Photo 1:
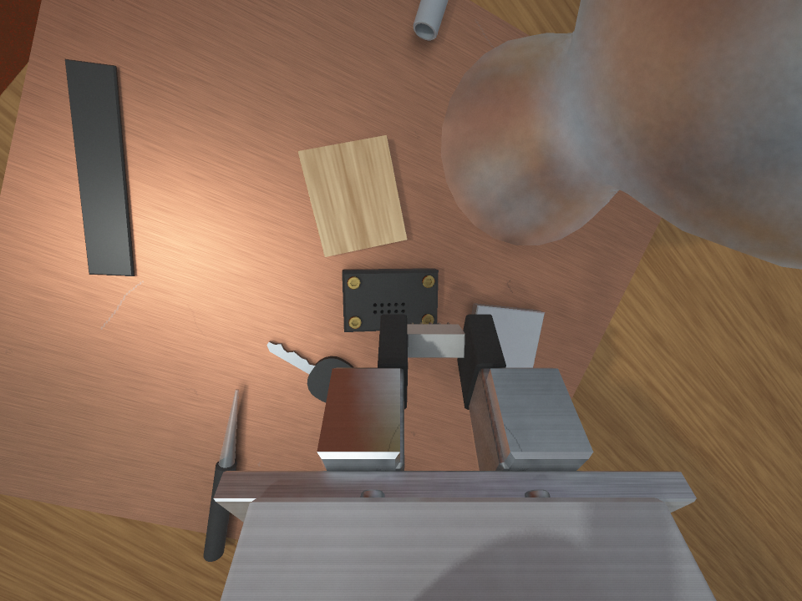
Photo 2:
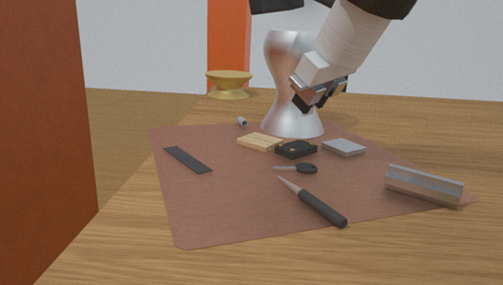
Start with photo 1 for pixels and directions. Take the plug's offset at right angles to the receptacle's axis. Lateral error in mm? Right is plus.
12 mm
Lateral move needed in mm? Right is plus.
-12 mm
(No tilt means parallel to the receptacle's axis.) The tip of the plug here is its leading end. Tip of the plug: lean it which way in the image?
Left
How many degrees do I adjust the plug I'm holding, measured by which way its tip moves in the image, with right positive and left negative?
-8°
